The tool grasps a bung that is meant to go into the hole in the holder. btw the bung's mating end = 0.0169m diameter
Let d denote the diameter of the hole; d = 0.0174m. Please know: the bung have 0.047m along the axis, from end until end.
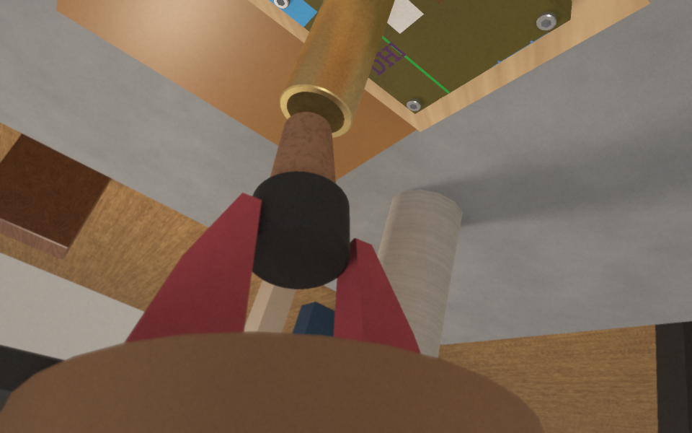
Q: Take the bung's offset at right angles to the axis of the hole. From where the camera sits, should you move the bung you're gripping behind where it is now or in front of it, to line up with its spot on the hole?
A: In front
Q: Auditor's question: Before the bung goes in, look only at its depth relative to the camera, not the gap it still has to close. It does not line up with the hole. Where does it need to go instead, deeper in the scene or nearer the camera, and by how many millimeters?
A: Nearer the camera, 0.8 mm
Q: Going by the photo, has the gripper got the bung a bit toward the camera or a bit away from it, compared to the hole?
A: A bit away from the camera, 0.8 mm.
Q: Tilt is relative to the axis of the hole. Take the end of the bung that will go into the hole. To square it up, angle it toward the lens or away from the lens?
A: Toward the lens
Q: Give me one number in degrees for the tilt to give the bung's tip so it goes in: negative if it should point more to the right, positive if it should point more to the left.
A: -9.7°
